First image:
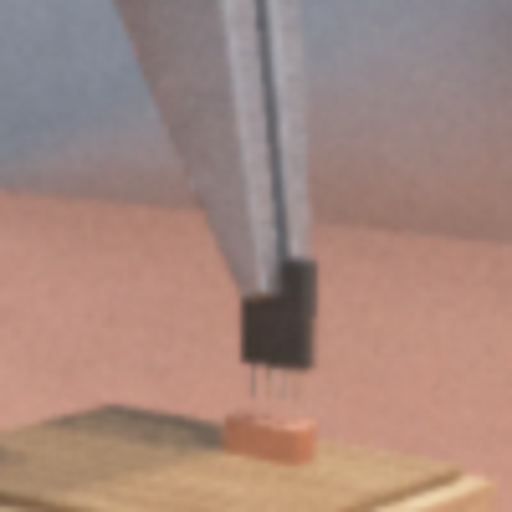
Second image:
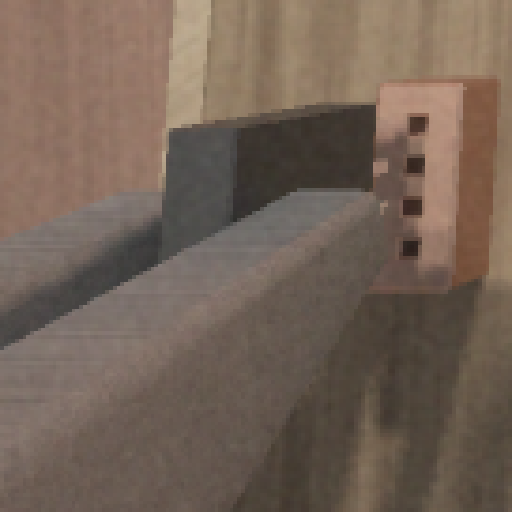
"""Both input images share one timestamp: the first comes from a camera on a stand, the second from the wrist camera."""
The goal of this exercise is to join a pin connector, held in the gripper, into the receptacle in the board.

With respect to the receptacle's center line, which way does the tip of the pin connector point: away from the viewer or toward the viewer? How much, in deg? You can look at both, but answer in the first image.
3 degrees away
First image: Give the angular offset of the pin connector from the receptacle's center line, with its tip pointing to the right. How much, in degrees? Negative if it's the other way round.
2
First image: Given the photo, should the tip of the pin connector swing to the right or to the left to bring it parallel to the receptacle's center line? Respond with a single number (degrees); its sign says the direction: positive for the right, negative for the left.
-2
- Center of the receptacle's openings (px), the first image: (270, 419)
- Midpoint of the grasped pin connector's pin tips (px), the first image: (276, 398)
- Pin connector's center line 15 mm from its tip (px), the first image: (277, 325)
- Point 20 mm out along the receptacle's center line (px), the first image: (276, 321)
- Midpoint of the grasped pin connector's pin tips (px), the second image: (379, 186)
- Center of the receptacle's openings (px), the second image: (412, 186)
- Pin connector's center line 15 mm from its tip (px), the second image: (293, 212)
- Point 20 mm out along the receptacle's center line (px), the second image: (283, 219)
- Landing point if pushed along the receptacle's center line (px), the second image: (404, 180)
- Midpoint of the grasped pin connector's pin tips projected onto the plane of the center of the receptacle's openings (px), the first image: (274, 419)
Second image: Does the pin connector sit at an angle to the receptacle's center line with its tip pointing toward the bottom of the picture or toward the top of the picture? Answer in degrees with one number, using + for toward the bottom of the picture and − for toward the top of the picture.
-1
